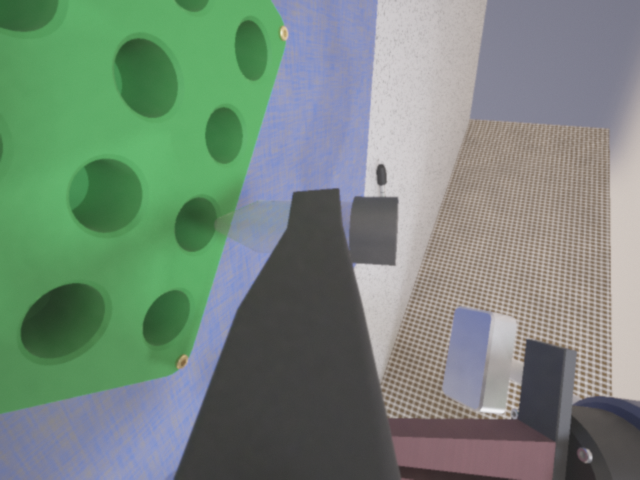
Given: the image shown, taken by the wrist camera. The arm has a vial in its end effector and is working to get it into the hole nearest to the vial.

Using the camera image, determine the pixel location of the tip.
(217, 224)
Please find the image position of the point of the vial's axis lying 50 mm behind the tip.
(360, 230)
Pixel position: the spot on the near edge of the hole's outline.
(178, 220)
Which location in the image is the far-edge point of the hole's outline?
(218, 230)
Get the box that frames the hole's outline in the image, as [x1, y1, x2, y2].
[177, 197, 219, 252]
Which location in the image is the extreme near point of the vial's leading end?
(214, 223)
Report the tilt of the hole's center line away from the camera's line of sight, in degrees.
47°
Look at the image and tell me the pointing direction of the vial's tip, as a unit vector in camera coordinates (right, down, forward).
[-0.97, -0.04, 0.24]
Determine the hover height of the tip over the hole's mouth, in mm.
7.1 mm
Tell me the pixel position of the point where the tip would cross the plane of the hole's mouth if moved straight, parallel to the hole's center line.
(202, 220)
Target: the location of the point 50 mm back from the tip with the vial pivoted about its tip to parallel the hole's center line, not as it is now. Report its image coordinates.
(349, 258)
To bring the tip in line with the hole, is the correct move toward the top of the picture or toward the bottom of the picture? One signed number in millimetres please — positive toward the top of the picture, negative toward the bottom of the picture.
-1.9
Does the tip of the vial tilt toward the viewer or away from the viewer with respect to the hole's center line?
toward
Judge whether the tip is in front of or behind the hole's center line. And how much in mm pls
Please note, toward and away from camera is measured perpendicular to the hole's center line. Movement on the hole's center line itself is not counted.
behind, 0.7 mm
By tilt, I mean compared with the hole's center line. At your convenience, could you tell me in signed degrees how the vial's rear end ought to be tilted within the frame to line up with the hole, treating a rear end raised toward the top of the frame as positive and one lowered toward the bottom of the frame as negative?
-11°
